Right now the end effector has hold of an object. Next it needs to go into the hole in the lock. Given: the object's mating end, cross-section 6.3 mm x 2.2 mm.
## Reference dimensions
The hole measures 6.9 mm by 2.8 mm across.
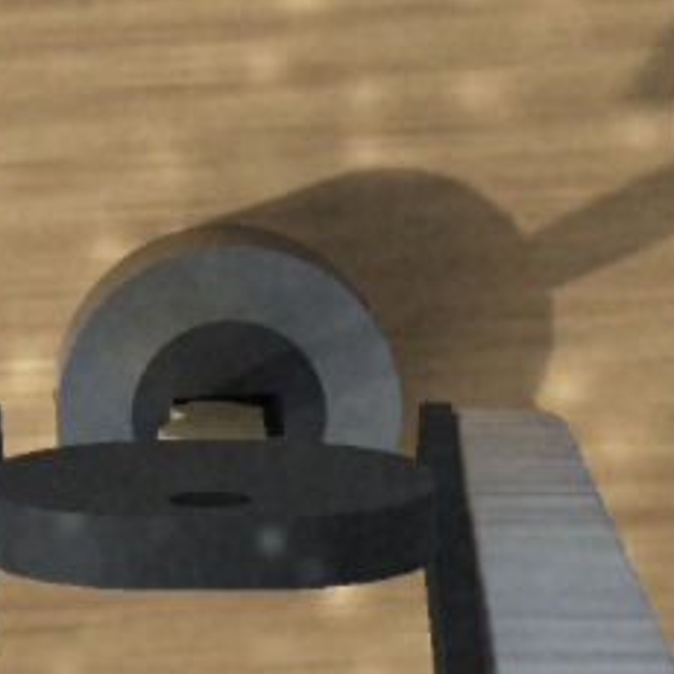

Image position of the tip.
(210, 419)
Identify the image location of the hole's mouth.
(229, 416)
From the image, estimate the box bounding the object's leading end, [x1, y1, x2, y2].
[194, 401, 225, 437]
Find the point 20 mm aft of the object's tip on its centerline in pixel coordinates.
(210, 475)
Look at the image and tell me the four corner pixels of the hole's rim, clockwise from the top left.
(173, 397), (283, 391), (284, 435), (174, 441)
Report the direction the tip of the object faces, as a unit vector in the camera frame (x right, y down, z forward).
[0.00, 0.09, 1.00]
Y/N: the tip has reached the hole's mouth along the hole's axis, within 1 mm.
yes
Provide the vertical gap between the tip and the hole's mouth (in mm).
0.4
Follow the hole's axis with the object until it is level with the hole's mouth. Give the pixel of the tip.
(209, 417)
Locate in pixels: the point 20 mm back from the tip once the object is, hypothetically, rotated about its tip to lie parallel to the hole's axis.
(234, 536)
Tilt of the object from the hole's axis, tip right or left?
right
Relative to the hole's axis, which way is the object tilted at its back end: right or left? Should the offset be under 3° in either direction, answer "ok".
ok
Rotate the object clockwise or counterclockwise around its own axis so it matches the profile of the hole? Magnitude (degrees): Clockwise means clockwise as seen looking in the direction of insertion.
2° counterclockwise
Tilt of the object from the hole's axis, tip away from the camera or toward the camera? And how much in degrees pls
10° away
